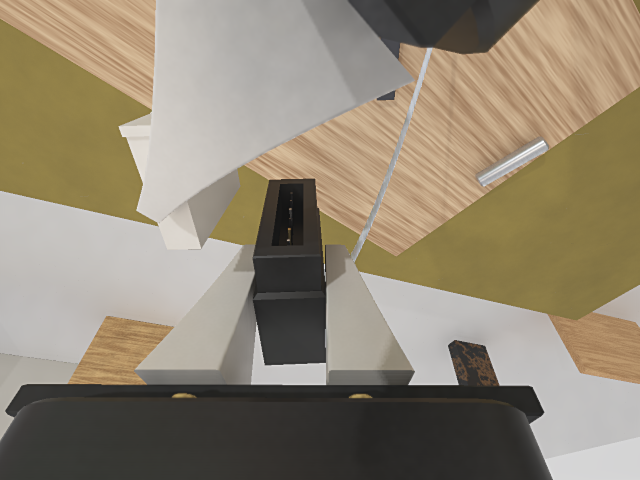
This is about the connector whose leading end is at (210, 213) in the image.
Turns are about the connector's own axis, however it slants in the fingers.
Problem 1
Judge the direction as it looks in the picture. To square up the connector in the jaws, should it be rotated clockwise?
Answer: No
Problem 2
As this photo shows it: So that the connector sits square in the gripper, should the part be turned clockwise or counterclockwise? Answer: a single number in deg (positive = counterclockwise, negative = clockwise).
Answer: +4
